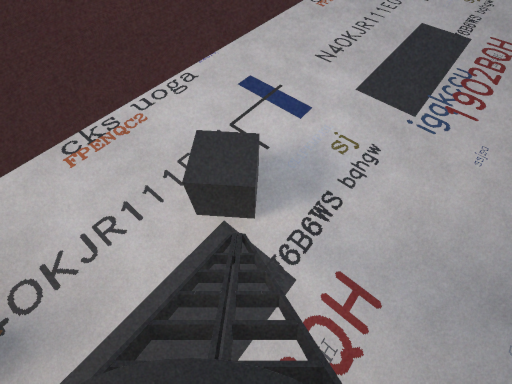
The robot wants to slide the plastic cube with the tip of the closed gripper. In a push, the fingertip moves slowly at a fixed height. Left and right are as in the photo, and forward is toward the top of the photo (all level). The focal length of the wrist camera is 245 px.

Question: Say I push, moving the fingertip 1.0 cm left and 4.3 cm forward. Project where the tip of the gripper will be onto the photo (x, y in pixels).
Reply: [225, 177]

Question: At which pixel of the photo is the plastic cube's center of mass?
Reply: [226, 176]

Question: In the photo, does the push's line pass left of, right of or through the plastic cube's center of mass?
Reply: Through it

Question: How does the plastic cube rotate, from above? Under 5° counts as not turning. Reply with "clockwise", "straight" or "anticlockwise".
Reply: straight

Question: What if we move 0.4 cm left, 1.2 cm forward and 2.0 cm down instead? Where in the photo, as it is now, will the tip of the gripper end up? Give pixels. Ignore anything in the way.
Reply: [234, 230]

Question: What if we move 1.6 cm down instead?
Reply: [238, 246]

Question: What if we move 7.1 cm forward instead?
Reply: [241, 147]

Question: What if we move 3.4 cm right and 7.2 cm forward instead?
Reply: [286, 146]
